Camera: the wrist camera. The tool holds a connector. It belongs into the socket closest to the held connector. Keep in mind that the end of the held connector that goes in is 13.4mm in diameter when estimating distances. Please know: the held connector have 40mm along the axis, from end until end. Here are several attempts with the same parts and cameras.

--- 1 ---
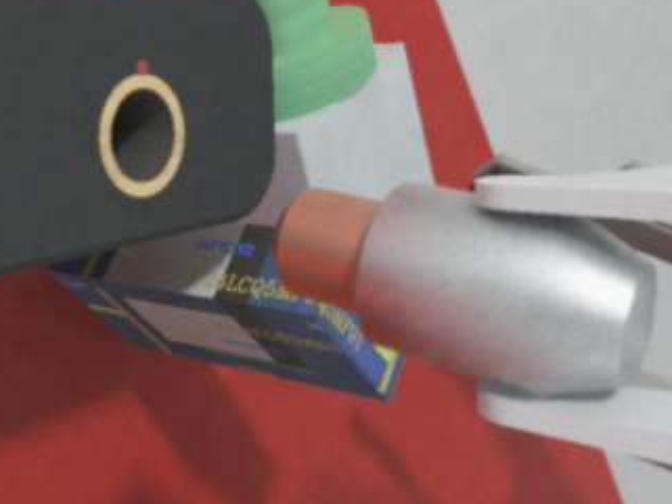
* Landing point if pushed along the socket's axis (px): x=127, y=219

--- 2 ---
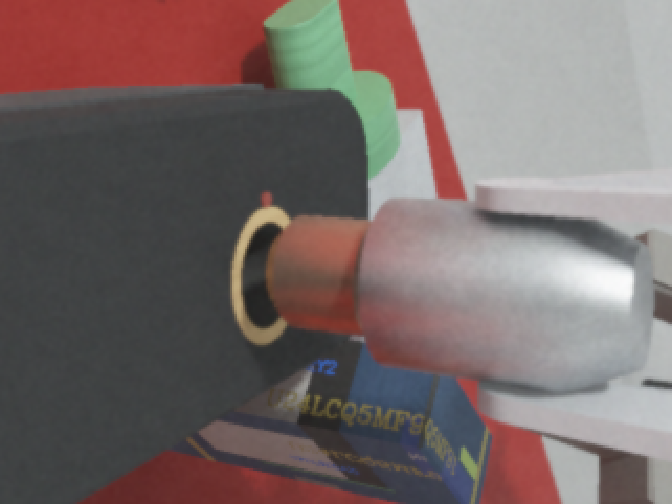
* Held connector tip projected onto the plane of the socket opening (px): x=249, y=265

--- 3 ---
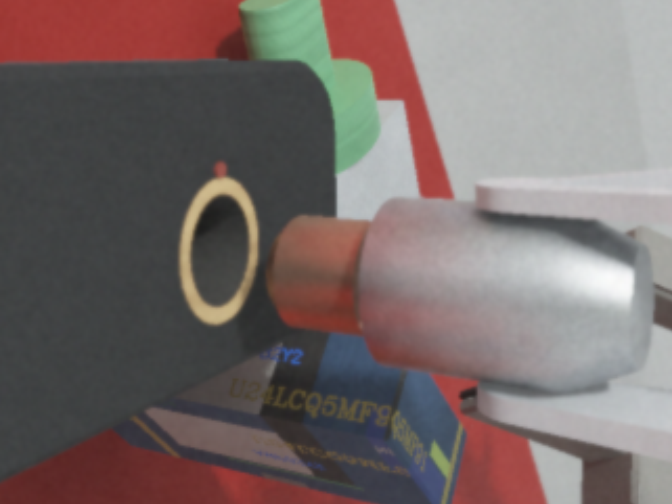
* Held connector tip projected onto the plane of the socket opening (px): x=243, y=265

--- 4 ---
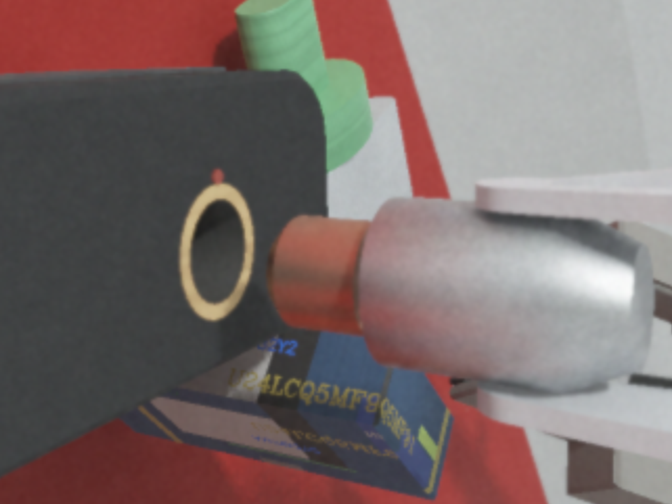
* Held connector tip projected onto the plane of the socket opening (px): x=209, y=261

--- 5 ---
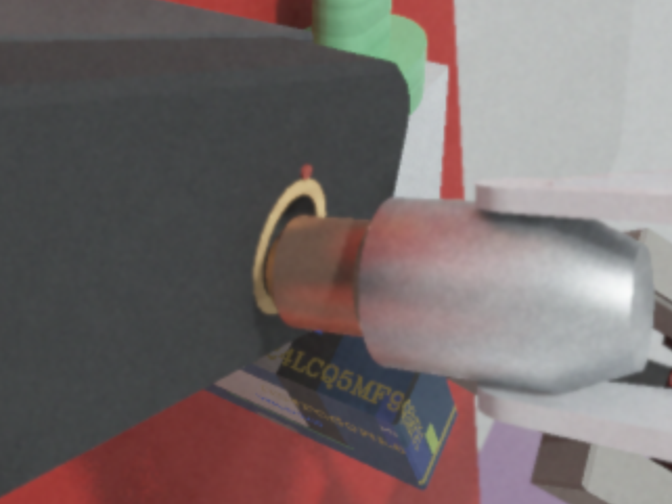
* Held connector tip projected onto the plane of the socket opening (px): x=275, y=265

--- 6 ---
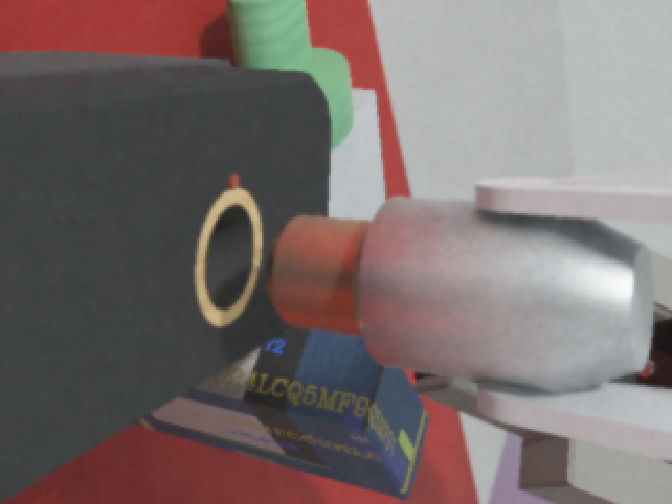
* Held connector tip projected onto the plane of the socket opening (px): x=223, y=259

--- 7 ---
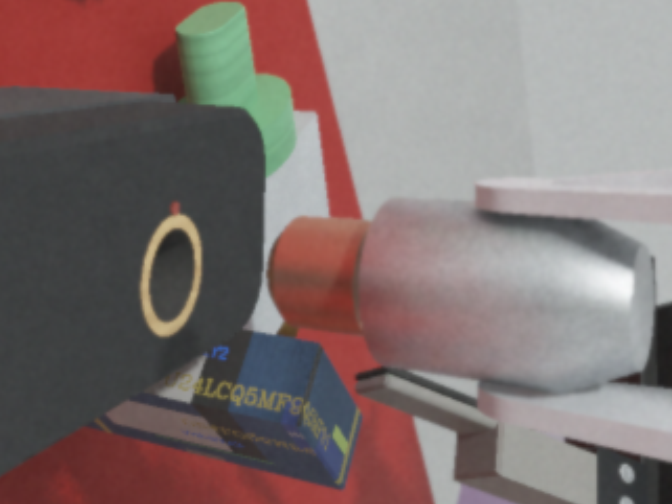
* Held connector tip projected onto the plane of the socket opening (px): x=125, y=246

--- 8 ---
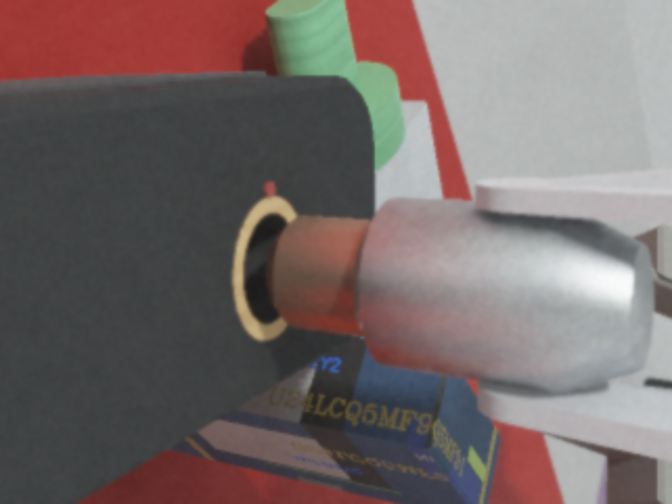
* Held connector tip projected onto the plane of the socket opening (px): x=270, y=268
